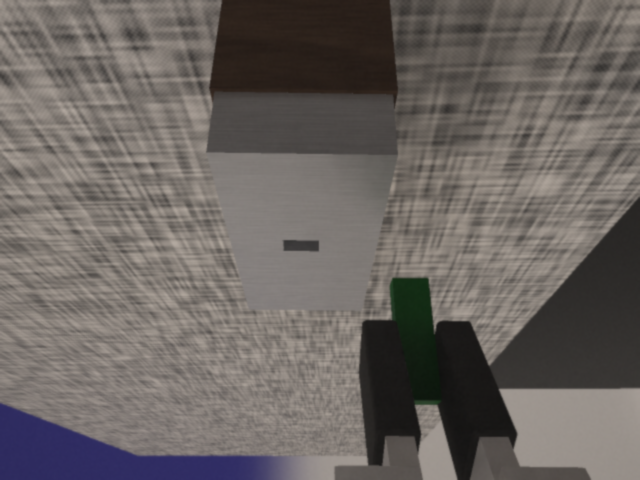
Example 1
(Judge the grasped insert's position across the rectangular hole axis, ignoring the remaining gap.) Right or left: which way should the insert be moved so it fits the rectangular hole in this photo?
left
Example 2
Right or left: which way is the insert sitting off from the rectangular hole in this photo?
right
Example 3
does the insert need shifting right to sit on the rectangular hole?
no
